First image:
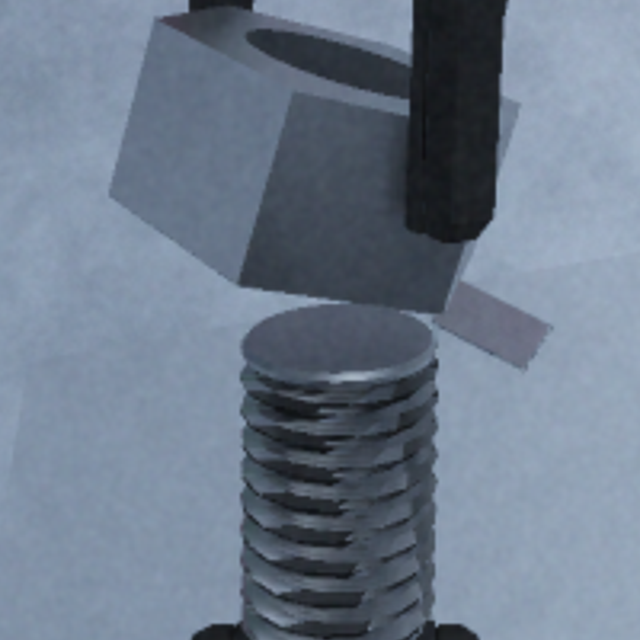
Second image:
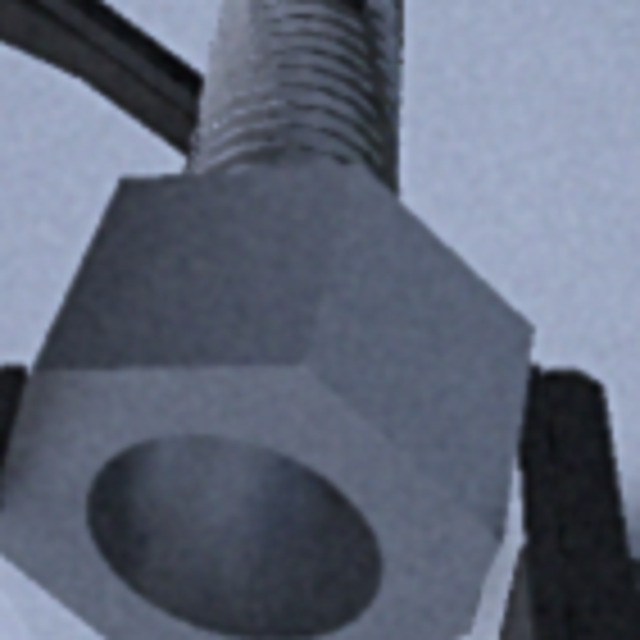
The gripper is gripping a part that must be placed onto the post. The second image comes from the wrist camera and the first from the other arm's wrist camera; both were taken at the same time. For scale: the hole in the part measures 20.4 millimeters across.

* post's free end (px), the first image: (340, 335)
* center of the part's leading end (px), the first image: (301, 230)
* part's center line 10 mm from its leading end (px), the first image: (329, 133)
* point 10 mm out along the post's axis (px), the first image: (341, 237)
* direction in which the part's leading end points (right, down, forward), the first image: [-0.30, 0.94, 0.18]
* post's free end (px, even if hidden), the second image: (278, 276)
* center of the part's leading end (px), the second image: (296, 330)
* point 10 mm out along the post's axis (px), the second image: (267, 360)
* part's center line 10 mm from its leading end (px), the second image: (261, 448)
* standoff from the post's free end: 0.0107 m
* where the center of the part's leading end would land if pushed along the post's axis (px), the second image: (306, 242)
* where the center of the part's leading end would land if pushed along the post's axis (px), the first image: (300, 335)
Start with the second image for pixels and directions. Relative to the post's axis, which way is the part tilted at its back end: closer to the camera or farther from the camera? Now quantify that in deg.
13° farther
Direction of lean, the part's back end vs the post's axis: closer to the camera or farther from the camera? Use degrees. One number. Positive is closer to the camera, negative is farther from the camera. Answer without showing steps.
-13
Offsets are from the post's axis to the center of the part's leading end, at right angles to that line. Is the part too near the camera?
Yes
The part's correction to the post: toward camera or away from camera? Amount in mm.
Away from camera, 3.4 mm.
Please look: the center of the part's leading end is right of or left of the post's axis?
right
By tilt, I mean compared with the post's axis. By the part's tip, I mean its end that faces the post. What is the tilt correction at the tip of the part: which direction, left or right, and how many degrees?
Left, 9°
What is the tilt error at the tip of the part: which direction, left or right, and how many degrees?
Right, 9°
